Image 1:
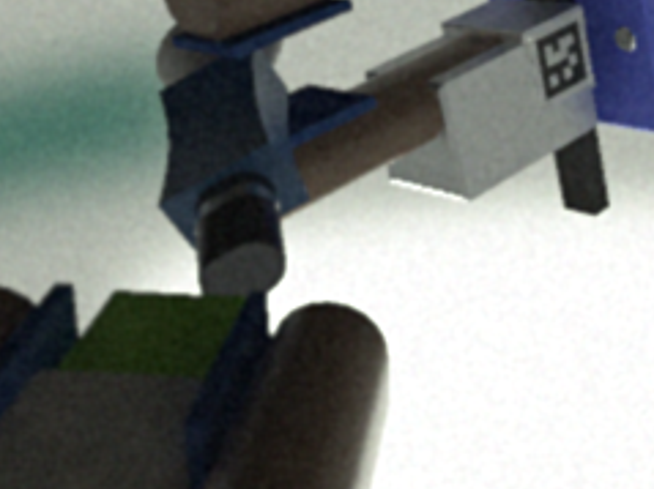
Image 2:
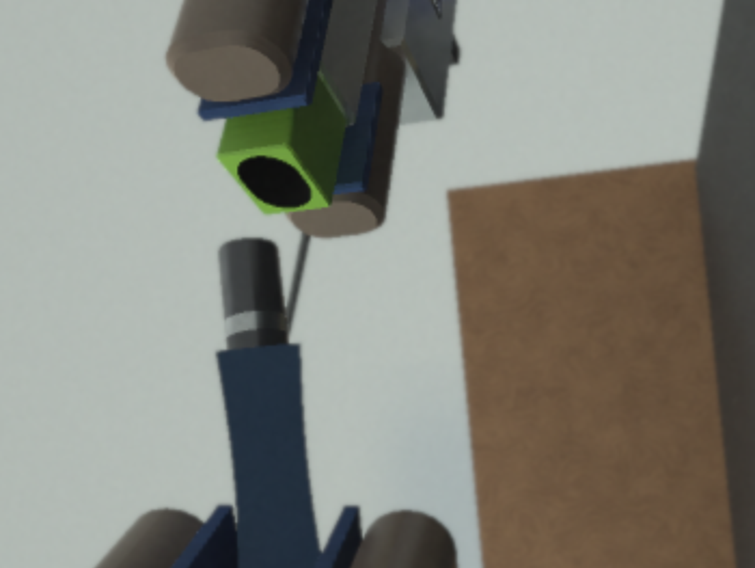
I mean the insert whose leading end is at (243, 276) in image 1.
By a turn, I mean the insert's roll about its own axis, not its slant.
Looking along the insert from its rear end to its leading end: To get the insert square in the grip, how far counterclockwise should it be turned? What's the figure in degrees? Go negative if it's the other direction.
18

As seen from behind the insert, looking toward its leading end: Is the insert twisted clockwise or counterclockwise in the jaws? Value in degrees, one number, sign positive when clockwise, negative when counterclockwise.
18
